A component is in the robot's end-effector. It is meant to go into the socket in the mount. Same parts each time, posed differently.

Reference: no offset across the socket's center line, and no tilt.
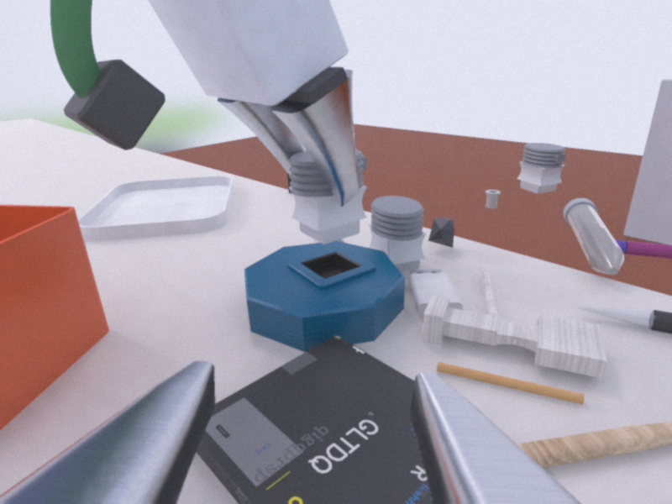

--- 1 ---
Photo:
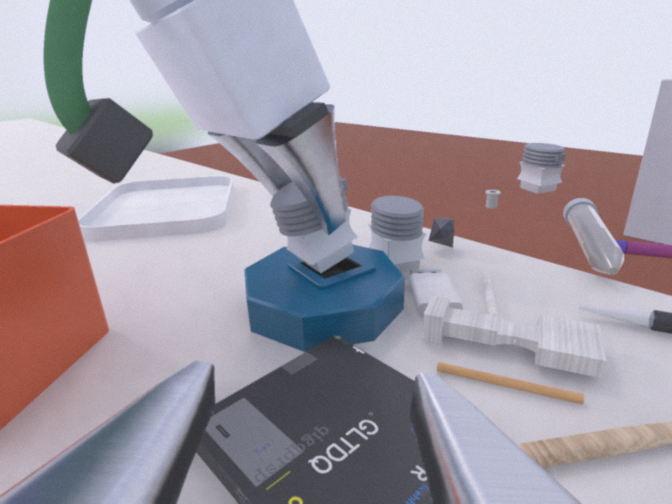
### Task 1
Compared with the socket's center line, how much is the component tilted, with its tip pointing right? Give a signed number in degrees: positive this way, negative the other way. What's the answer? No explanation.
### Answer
12.0
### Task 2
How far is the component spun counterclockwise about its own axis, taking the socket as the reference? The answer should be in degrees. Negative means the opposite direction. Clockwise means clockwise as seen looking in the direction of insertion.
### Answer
0.0
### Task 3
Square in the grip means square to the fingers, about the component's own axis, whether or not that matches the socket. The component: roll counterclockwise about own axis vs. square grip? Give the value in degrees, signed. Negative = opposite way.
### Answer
-0.8
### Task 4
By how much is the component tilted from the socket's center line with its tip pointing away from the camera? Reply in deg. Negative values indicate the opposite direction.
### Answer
8.4
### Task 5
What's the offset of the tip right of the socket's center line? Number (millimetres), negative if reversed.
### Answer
-3.0
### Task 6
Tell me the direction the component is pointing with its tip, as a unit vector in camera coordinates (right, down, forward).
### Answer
[0.23, 0.81, 0.53]

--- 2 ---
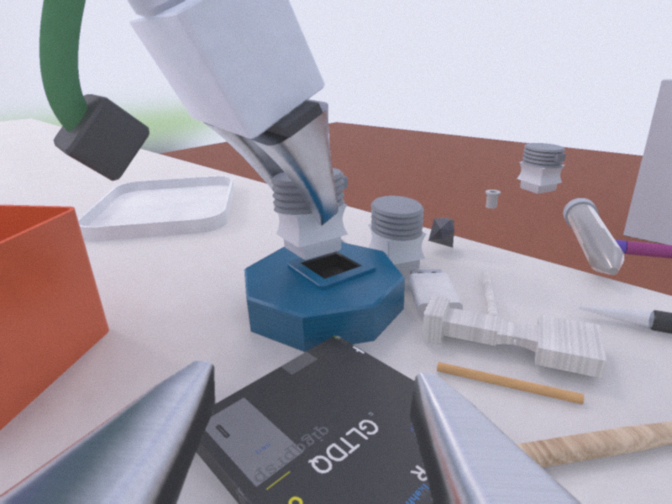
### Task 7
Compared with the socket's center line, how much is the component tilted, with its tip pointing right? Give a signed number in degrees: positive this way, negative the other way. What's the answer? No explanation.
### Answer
0.3
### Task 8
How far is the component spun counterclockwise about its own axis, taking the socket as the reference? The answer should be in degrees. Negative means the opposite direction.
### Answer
-1.6
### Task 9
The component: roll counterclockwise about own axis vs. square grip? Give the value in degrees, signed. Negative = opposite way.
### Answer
-1.6
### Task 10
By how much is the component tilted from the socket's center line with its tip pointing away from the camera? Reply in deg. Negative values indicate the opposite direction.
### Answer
-1.9
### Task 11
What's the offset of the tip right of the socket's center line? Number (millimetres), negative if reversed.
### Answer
-11.5
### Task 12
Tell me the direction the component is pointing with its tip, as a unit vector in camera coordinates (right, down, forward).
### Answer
[0.04, 0.92, 0.38]

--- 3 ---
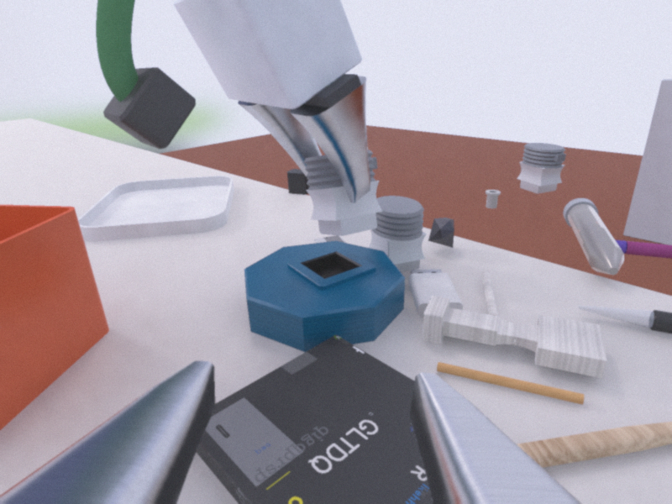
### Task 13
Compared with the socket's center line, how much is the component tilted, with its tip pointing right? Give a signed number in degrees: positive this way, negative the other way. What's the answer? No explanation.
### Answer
5.6
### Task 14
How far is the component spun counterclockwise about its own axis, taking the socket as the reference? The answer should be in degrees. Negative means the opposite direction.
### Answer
-0.9
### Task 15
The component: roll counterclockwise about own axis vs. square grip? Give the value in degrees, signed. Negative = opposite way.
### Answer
-0.4
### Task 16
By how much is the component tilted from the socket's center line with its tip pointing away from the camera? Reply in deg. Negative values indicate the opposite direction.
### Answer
-13.8
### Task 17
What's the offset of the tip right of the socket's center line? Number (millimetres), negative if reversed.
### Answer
12.0
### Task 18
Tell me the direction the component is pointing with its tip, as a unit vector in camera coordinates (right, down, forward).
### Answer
[0.13, 0.98, 0.18]

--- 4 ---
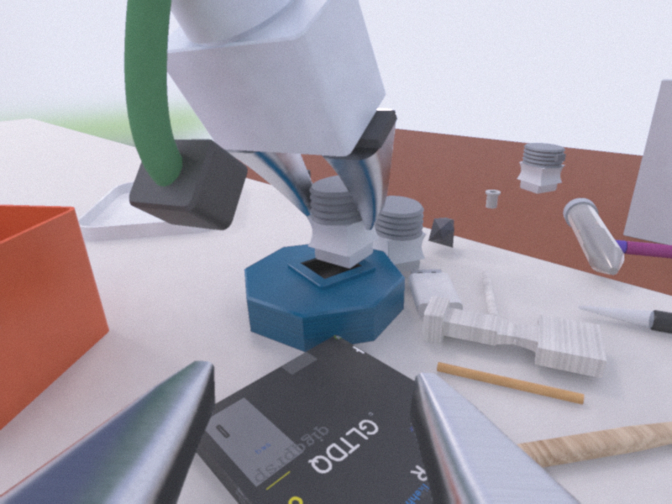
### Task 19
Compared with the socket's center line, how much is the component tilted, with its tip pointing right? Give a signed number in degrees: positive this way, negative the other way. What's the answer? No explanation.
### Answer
-0.2
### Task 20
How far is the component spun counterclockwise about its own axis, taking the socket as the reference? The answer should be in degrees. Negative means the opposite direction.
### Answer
19.3
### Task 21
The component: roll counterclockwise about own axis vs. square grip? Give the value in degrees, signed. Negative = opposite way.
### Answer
-3.1
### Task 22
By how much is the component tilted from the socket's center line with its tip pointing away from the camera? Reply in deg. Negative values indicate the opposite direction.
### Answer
-0.1
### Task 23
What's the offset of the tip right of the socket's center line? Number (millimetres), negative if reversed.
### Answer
9.1
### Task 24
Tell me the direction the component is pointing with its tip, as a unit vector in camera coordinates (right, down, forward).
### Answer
[0.03, 0.91, 0.41]

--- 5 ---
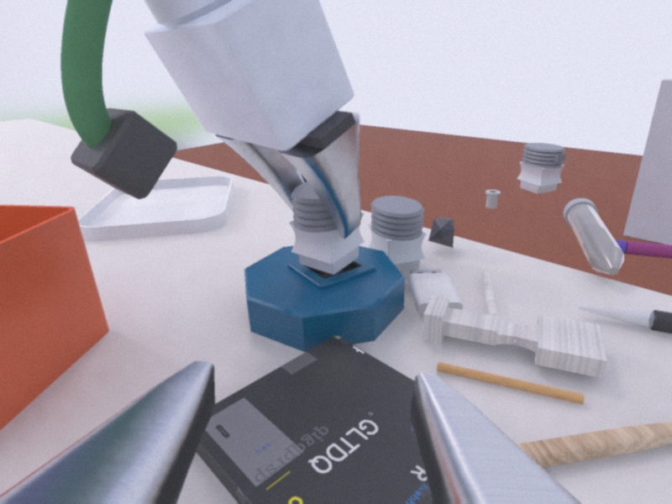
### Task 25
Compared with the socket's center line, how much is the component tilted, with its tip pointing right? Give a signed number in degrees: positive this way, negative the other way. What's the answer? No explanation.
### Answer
0.4
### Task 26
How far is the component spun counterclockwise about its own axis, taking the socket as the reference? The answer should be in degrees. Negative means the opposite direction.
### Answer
19.3
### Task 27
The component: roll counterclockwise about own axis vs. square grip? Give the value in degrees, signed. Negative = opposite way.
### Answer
15.0
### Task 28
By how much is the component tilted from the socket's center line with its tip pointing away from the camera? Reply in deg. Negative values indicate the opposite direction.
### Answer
2.2
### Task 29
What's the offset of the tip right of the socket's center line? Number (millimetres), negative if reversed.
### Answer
-0.9
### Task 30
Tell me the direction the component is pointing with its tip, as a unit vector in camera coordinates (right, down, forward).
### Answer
[0.04, 0.89, 0.44]

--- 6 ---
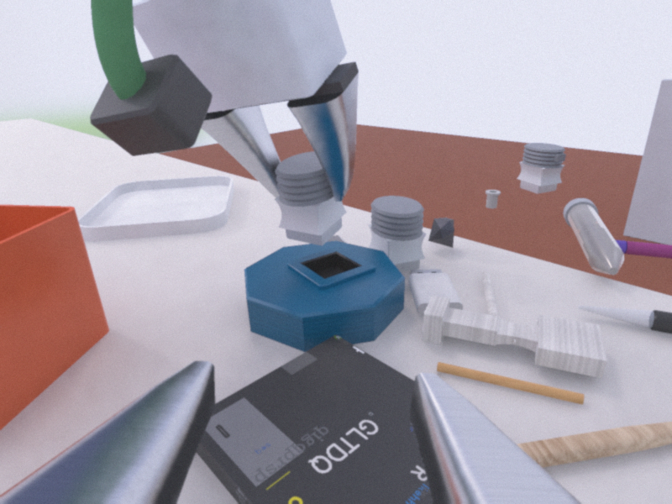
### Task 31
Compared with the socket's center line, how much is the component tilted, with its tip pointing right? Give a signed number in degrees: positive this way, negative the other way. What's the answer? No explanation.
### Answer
2.3
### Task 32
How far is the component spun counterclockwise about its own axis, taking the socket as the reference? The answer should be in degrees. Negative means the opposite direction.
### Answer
26.6
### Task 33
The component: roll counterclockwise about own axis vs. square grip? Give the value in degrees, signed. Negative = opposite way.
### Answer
-1.1
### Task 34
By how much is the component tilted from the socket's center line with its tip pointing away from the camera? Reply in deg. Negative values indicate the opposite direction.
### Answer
5.6
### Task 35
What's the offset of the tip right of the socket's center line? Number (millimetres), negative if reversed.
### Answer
-9.5
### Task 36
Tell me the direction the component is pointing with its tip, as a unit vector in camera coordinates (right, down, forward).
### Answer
[0.07, 0.87, 0.50]

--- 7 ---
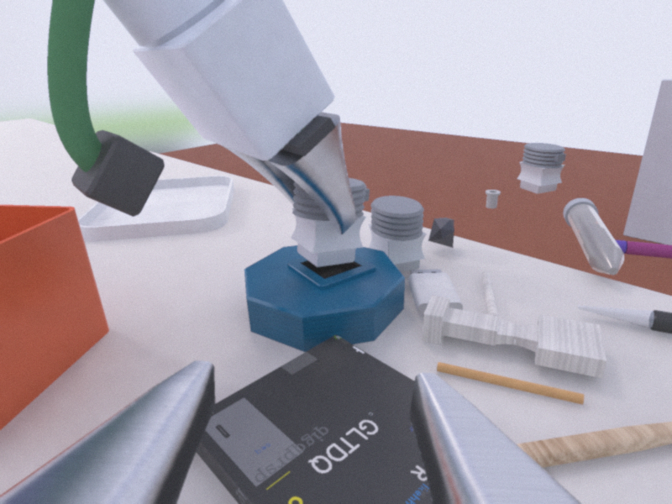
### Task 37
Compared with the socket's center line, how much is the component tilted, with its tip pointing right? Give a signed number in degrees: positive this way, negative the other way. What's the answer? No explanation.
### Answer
-6.4
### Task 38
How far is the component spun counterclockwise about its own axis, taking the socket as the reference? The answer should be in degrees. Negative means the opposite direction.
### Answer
-4.6
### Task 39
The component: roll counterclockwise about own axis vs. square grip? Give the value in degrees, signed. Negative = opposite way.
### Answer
-4.6
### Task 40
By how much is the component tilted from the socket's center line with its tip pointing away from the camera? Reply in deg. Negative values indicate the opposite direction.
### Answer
-4.4
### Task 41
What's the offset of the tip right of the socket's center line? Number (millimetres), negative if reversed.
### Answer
-3.3
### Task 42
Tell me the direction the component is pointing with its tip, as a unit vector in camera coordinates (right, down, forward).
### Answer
[-0.08, 0.94, 0.33]
